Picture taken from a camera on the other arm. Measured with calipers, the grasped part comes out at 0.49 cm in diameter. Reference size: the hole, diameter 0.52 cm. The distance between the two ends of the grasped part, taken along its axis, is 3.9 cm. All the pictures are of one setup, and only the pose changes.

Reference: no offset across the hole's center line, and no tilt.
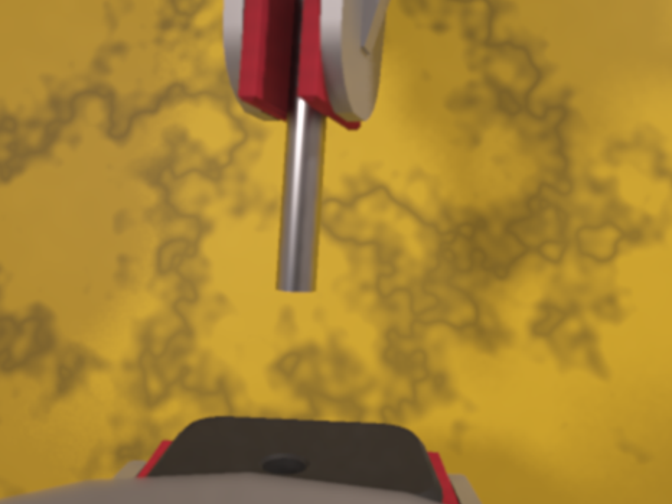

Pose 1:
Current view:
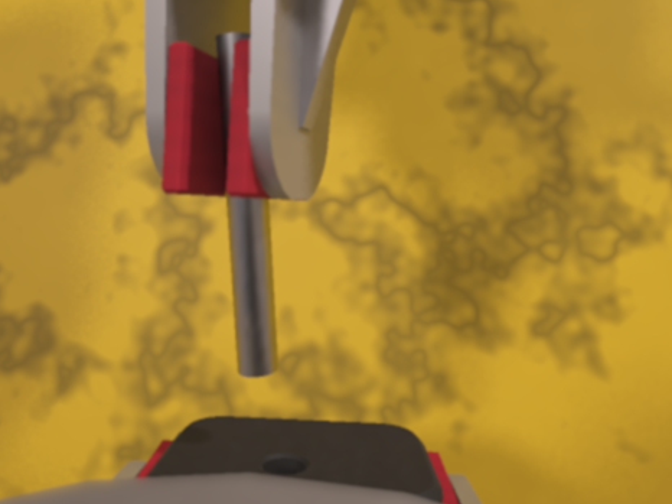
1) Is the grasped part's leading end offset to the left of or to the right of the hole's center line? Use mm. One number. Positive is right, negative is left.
-3.9
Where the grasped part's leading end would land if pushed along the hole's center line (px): [252, 458]

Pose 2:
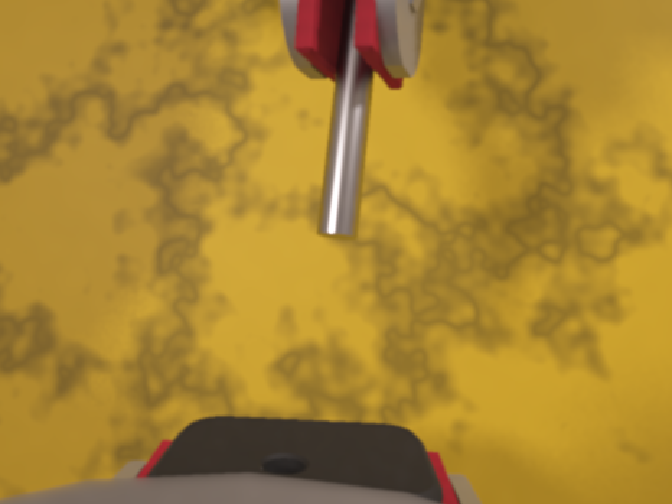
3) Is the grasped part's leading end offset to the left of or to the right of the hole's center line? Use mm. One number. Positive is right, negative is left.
4.5
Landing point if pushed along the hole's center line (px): [322, 468]

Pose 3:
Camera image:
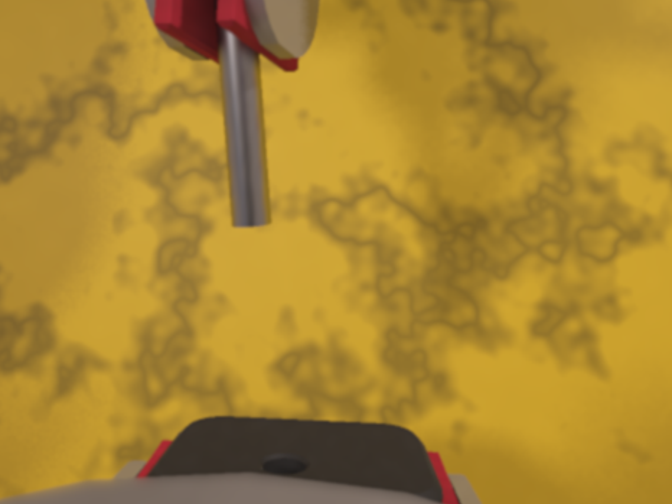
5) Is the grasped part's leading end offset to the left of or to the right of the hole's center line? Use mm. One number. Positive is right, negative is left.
-5.8
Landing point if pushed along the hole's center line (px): [235, 453]

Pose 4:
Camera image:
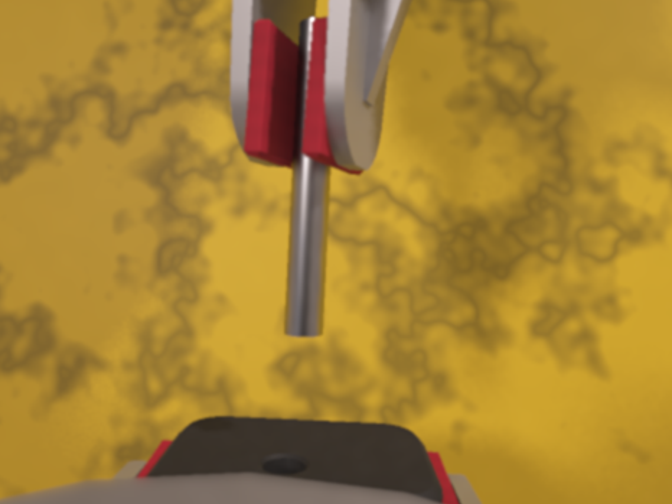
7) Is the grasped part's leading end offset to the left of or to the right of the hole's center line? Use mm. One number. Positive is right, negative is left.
1.3
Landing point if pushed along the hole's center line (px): [295, 453]

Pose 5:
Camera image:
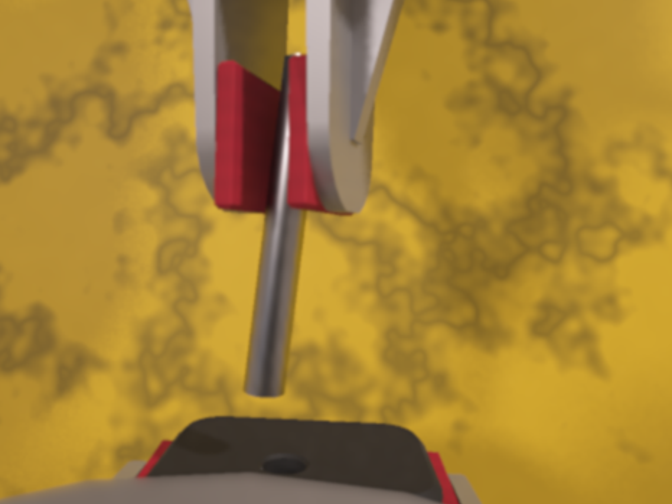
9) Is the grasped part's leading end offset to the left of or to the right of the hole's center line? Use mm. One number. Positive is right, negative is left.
-2.9
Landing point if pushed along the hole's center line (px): [259, 466]

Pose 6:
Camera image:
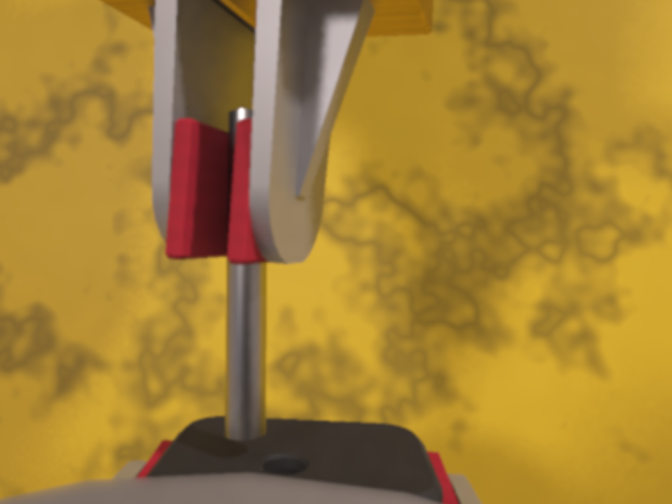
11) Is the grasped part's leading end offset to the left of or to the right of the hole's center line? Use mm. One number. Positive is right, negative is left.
-4.9
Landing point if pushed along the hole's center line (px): [243, 455]

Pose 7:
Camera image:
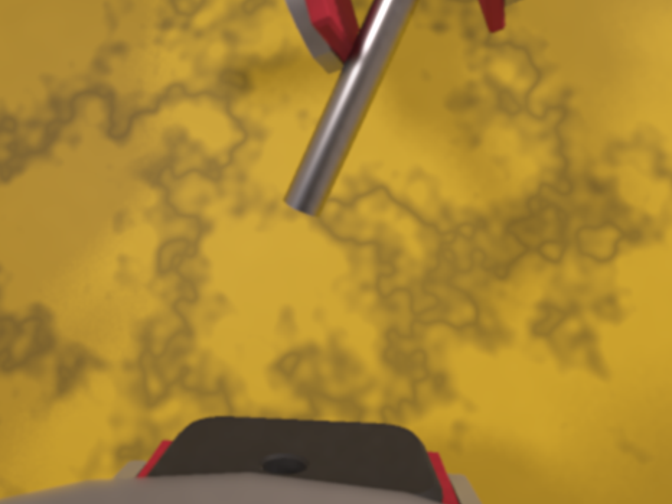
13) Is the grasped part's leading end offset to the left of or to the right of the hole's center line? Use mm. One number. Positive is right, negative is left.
0.1
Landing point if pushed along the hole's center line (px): [284, 463]
